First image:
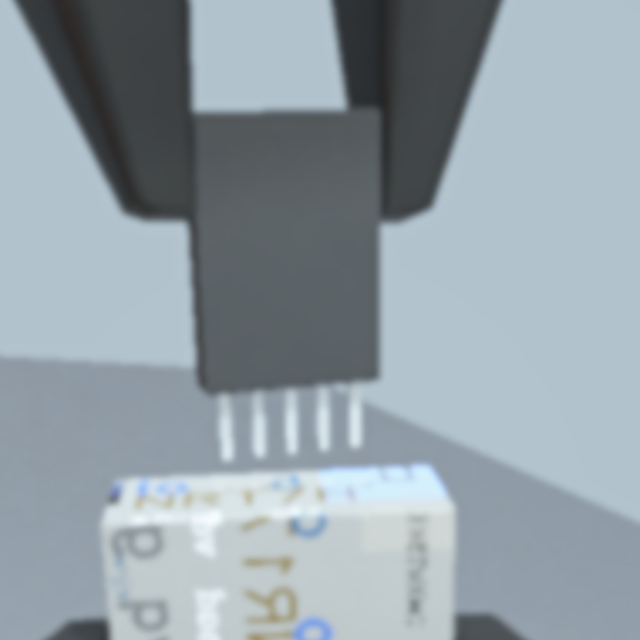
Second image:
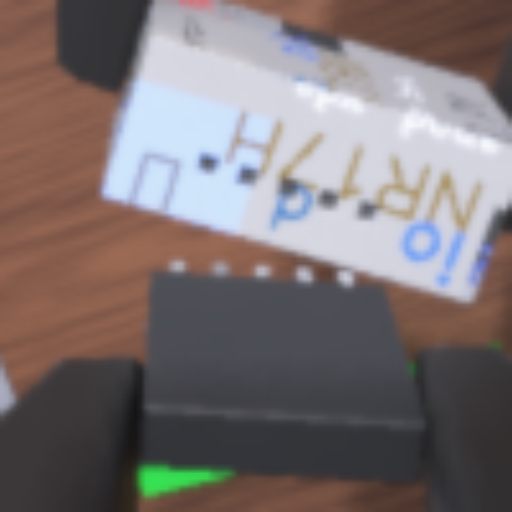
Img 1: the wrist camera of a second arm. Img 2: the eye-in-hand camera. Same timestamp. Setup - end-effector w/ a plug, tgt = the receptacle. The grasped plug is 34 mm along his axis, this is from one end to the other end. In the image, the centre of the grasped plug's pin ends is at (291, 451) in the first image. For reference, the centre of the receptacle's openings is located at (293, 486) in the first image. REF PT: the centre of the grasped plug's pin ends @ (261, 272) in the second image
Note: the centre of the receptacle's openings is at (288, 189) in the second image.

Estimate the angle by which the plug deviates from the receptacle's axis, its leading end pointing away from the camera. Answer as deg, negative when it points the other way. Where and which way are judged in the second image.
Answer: 0
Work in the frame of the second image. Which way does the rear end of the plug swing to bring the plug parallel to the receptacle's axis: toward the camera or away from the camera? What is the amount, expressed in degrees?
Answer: 0°
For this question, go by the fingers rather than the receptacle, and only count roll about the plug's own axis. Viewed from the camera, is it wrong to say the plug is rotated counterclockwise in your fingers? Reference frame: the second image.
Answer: Yes
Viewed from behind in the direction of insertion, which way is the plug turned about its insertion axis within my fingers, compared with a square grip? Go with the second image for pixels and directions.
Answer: Clockwise
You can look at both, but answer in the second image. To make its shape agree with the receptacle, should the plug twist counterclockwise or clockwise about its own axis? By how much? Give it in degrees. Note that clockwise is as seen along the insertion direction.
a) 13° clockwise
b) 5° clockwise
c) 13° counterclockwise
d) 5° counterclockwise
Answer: a
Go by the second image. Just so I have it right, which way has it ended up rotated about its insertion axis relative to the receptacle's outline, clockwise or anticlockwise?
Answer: Anticlockwise
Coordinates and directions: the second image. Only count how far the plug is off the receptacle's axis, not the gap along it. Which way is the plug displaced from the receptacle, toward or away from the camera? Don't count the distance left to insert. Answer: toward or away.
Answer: away
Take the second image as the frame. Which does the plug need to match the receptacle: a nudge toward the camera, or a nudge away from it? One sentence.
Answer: It needs a nudge toward the camera.
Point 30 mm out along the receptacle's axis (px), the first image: (283, 171)
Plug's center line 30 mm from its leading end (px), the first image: (282, 151)
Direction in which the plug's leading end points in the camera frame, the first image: [0.03, 0.94, 0.34]
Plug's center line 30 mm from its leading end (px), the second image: (280, 423)
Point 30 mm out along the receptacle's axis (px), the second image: (315, 320)
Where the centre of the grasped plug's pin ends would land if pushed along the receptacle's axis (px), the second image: (260, 266)
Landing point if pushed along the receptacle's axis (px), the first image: (291, 466)
